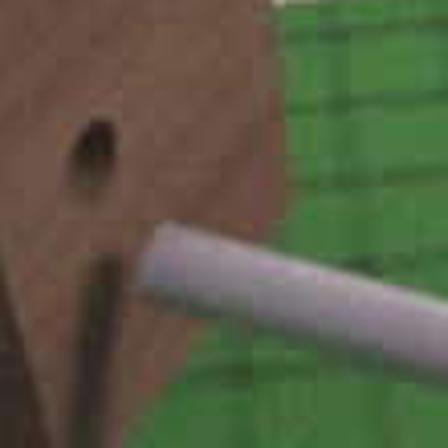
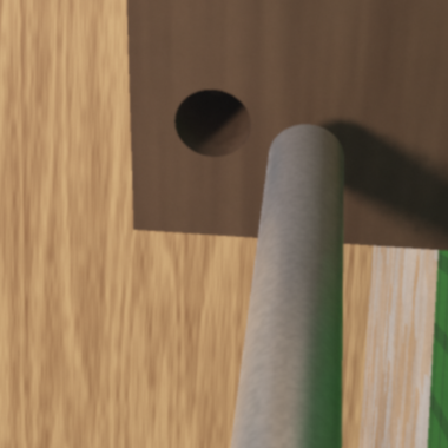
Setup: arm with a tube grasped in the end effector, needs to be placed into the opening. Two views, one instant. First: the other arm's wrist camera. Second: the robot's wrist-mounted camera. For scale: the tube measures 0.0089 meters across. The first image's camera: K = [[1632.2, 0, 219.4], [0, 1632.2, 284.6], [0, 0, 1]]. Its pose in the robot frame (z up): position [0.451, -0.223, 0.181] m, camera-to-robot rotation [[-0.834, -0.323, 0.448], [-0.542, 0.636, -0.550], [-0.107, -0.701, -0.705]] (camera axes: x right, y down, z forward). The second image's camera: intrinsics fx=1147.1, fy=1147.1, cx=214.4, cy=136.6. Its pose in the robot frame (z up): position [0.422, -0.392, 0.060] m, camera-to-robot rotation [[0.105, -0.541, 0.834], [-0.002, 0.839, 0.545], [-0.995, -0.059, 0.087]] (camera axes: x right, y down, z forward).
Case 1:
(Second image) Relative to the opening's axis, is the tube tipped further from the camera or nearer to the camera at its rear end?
nearer

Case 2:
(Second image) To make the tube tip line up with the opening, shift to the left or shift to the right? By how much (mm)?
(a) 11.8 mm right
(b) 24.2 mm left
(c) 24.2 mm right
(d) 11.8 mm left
d

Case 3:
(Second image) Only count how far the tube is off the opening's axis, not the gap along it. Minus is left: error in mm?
11.8 mm
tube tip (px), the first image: (158, 264)
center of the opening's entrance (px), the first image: (92, 163)
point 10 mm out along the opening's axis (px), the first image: (176, 188)
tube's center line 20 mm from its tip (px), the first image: (330, 314)
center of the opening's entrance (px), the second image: (212, 123)
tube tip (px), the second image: (306, 158)
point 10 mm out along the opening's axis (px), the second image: (203, 164)
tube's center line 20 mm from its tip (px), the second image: (299, 249)
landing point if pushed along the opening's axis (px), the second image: (308, 132)
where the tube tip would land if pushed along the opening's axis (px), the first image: (108, 247)

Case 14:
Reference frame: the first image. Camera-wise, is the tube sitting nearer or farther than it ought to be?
farther
